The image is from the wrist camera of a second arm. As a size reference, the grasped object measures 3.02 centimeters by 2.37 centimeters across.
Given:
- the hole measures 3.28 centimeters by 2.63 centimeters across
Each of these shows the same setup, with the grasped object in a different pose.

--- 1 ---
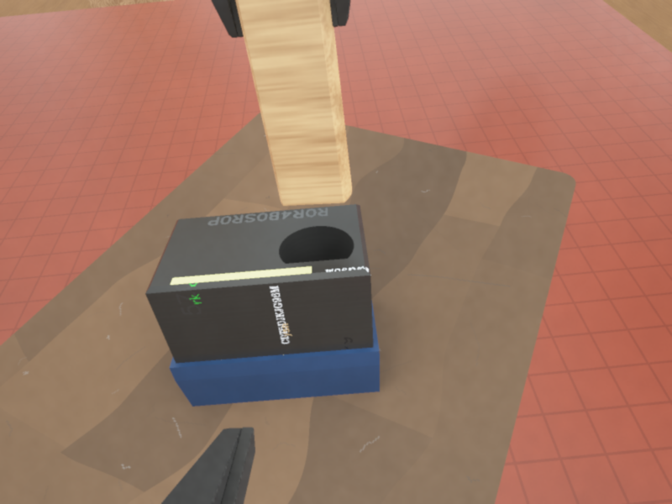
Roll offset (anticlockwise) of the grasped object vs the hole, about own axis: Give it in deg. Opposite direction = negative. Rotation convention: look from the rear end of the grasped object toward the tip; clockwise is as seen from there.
-8
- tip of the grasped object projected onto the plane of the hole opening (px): (321, 237)

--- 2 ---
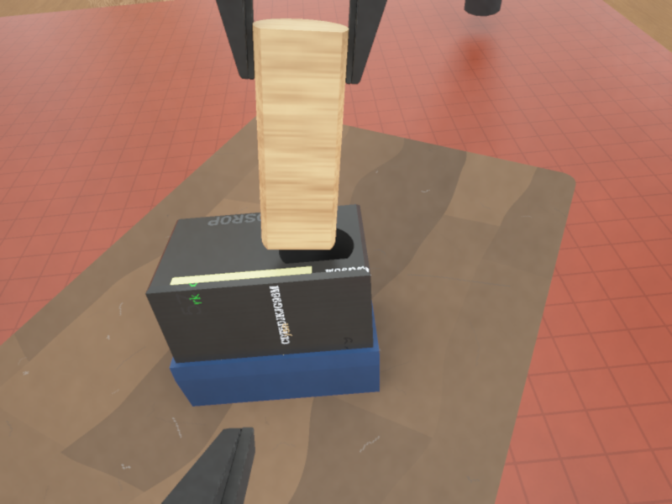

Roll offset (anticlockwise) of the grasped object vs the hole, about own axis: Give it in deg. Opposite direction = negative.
3
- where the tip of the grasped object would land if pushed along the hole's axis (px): (301, 255)

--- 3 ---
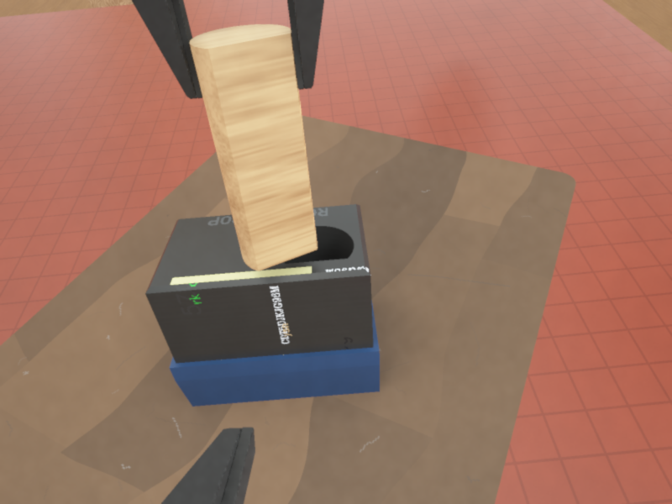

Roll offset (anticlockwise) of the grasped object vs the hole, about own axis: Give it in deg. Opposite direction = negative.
26
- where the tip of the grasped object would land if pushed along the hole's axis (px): (283, 266)

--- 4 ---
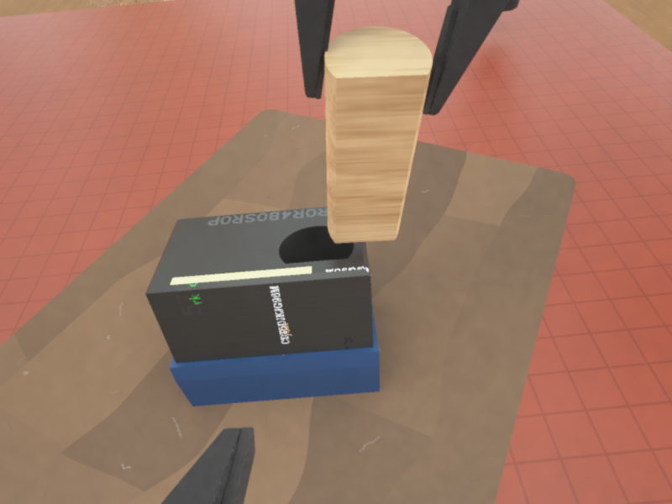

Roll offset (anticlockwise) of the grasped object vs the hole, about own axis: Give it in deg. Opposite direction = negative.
1
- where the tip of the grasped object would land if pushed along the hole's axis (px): (363, 240)

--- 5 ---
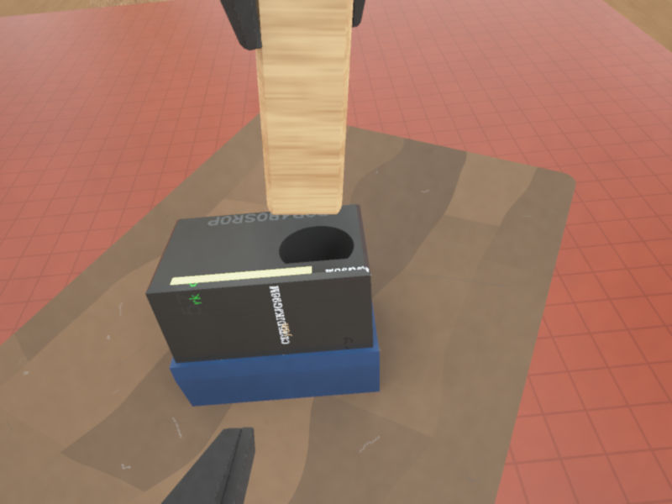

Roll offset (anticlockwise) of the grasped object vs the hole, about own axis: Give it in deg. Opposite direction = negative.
2
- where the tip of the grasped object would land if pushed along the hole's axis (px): (310, 247)

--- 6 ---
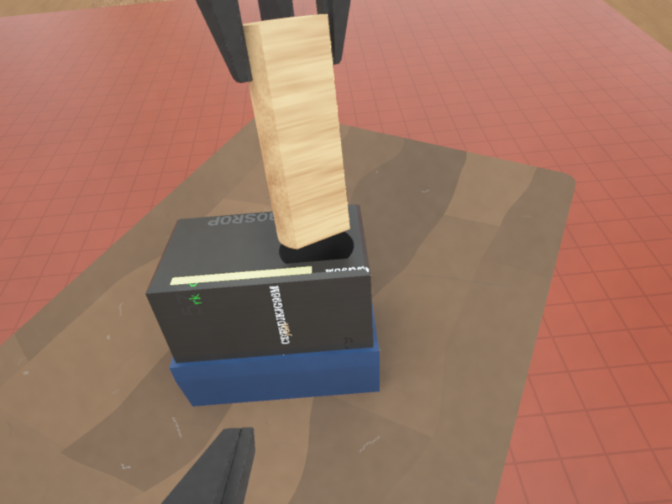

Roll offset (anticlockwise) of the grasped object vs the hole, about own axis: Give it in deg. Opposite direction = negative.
30
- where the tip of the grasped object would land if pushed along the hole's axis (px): (316, 250)

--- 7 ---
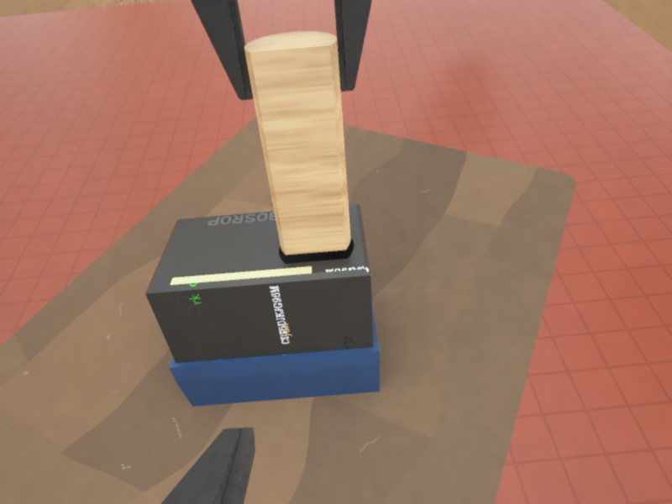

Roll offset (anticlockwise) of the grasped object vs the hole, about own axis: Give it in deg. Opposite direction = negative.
0
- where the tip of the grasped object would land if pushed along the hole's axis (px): (316, 247)

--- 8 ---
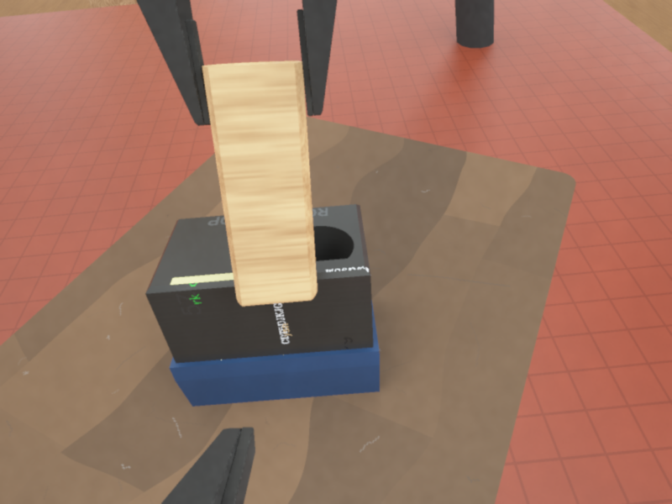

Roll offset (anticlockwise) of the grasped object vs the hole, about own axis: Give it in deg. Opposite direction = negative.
5
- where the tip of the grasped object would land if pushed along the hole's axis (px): (278, 298)
